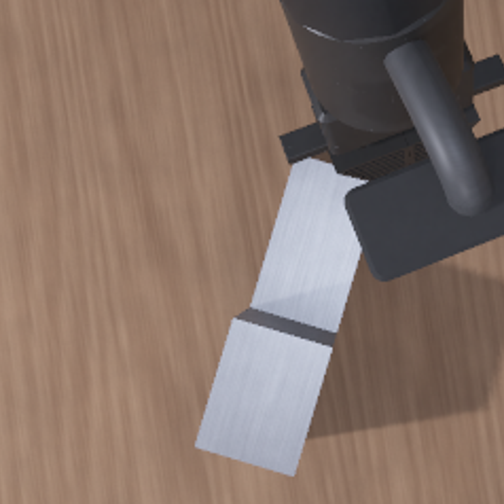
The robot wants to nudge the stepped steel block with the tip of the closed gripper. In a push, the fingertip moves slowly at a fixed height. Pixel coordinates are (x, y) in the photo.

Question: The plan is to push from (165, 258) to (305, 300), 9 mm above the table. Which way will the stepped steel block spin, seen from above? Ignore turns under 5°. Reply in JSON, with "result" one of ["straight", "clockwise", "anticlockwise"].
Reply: {"result": "clockwise"}
